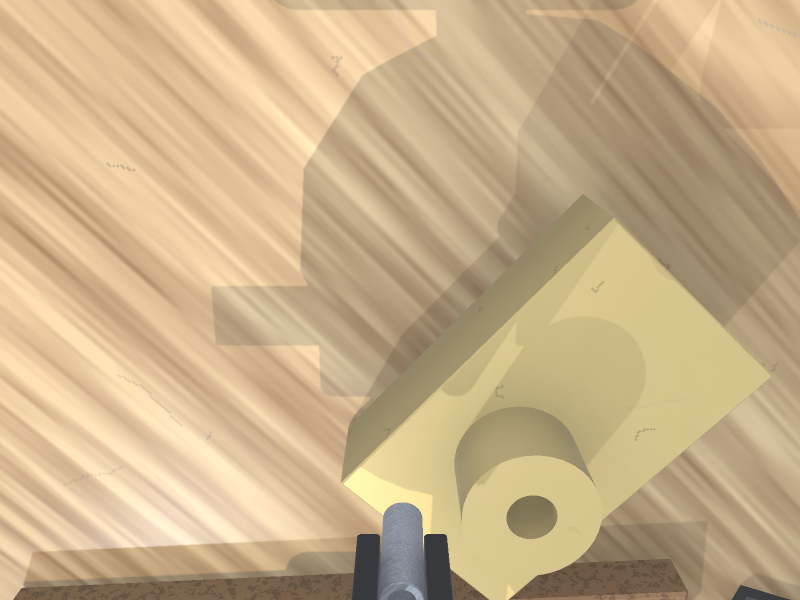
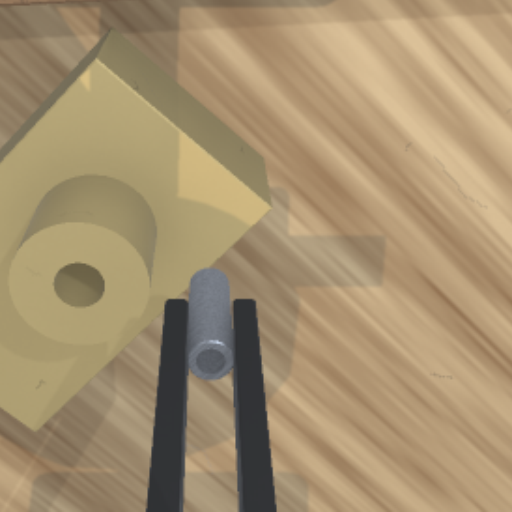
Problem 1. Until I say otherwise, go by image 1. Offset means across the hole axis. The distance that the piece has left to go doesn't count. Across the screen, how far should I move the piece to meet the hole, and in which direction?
19 mm to the right
